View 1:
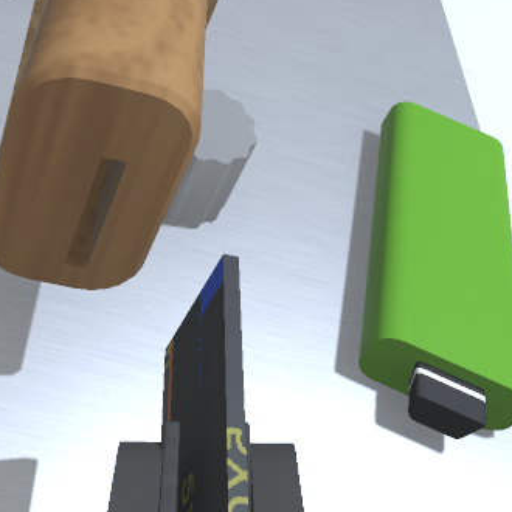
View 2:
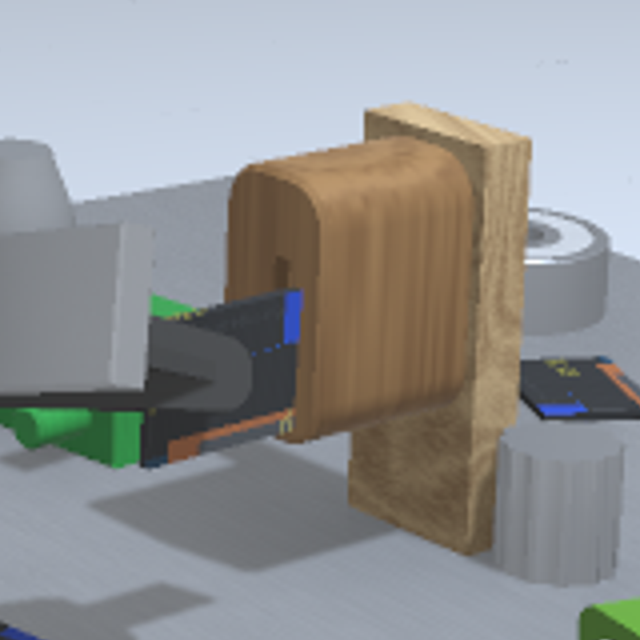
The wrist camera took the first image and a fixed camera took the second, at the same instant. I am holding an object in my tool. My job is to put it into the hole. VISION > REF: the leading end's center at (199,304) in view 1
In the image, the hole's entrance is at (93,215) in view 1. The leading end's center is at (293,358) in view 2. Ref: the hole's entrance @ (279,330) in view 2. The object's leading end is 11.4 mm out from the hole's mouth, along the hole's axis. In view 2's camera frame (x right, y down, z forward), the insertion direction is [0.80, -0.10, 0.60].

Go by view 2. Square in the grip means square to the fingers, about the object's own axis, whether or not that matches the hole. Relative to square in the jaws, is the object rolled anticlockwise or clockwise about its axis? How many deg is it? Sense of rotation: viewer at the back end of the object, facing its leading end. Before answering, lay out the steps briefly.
Across its leading end, its midline runs from (289,428) to (298,288)
Square in the fingers, that would run from (306,431) to (281,285)
So it's rolled about 19° clockwise
Answer: Clockwise, 19°
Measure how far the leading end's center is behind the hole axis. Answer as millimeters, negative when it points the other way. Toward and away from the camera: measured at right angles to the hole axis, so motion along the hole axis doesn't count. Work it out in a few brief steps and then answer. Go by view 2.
View 2: leading end at (293,358), hole at (279,330)
View 1: leading end at (199,304), hole at (93,215)
Let g be the gap along the axis, d the offset away from view 2's camera, and s the offset downward in view 2
s ≈ 5.1 mm
In view 2 it looks -1.2 mm out along the axis: 0.76 g + 0.65 d = -1.2
In view 1 it looks 16.1 mm across the axis (right is positive): -0.95 d + 0.3 s = 16.1
Solving: g = 11.5 mm, d = -15.3 mm
Answer: -15.3
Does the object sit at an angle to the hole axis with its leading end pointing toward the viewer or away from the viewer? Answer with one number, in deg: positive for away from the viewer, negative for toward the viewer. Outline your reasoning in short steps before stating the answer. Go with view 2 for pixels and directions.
If it were straight, the object would be seen about 50° from end-on
It's seen about 48° from end-on
Its back end leans 50 - 48 = 2° toward the viewer, so its leading end points away from the viewer
Answer: 2
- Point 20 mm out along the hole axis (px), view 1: (69,352)
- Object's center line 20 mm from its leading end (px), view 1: (198,471)
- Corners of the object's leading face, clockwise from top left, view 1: (223,252), (238,255), (179,350), (165,348)
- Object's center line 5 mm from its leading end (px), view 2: (271,364)
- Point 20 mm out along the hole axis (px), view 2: (188,351)
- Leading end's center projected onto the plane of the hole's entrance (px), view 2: (345,346)
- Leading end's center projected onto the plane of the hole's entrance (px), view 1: (202,232)
